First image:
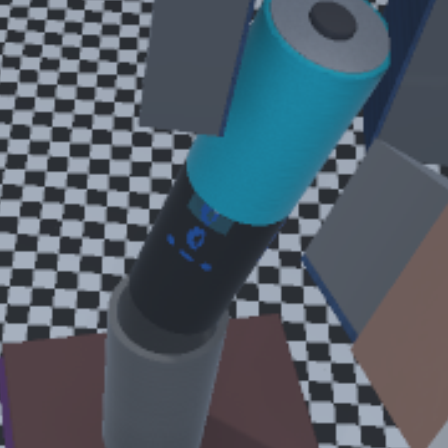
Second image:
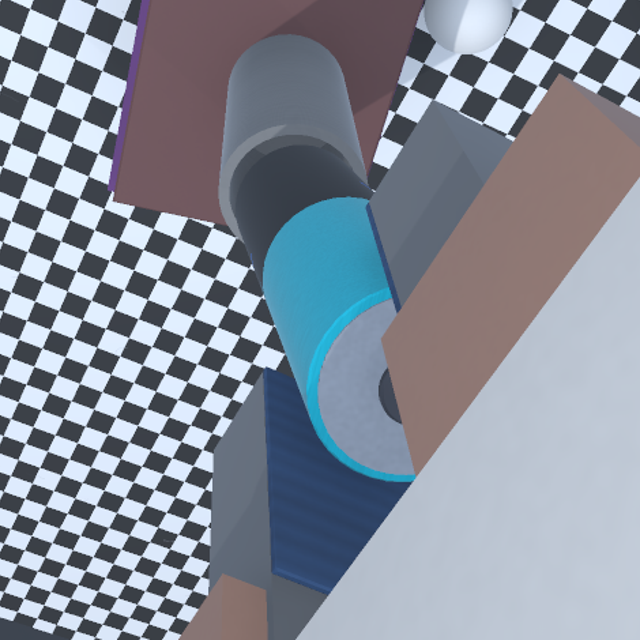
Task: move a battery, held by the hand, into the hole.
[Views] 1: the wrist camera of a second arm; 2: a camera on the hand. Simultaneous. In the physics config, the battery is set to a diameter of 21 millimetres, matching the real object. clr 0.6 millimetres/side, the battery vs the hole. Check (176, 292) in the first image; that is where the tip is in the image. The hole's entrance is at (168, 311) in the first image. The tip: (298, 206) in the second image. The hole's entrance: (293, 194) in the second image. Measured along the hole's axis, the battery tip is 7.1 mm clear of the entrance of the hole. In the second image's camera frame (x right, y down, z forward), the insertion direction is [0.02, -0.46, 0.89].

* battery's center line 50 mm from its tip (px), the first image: (275, 121)
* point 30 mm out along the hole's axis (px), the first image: (181, 216)
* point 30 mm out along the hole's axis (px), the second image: (299, 283)
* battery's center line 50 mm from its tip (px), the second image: (367, 313)
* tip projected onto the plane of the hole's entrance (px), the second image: (296, 188)
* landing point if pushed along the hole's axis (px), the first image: (174, 312)
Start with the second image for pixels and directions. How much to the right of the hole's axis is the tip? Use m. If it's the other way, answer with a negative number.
+0.0007
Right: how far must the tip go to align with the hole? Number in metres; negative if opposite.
-0.0007
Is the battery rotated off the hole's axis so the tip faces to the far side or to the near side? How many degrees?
far side, 11°
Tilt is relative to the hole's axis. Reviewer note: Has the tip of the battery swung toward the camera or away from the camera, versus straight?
The tip has swung 11° away from the camera.
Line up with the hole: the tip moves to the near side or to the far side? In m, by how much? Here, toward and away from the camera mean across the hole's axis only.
far side, 0.0010 m
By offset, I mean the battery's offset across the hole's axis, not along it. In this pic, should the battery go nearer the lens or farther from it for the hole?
Farther
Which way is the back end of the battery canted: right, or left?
It's canted right.
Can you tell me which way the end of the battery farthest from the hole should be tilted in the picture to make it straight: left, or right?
Left
